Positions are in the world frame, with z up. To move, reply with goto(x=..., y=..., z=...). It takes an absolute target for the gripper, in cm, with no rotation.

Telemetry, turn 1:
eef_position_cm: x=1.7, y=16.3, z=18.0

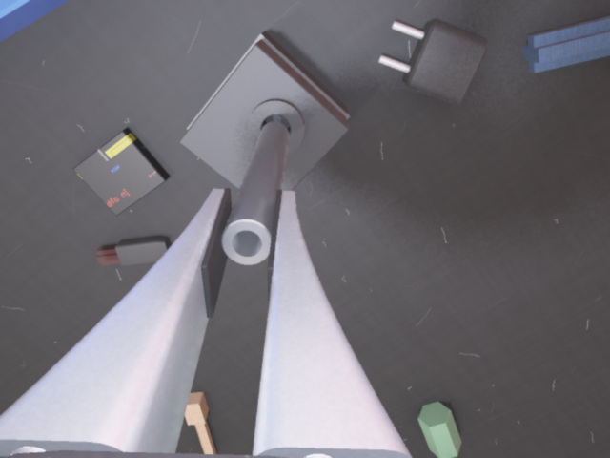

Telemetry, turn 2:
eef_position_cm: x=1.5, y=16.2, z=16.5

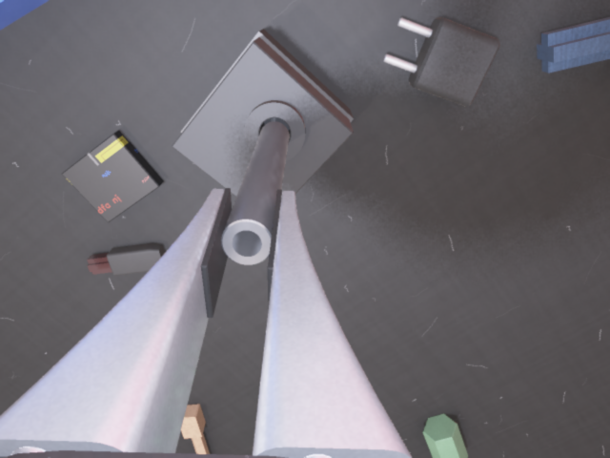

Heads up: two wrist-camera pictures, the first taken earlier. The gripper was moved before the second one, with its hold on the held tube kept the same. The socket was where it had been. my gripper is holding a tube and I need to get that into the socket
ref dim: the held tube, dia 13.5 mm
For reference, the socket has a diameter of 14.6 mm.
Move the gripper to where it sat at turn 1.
goto(x=1.7, y=16.3, z=18.0)
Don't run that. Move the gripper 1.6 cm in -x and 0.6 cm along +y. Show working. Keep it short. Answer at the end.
Now at x=1.5, y=16.2, z=16.5
Move by x=-1.6, y=0.6, z=0.0
x: 1.5 - 1.6 = -0.1
y: 16.2 + 0.6 = 16.8
z: 16.5 + 0.0 = 16.5
So: goto(x=-0.1, y=16.8, z=16.5)
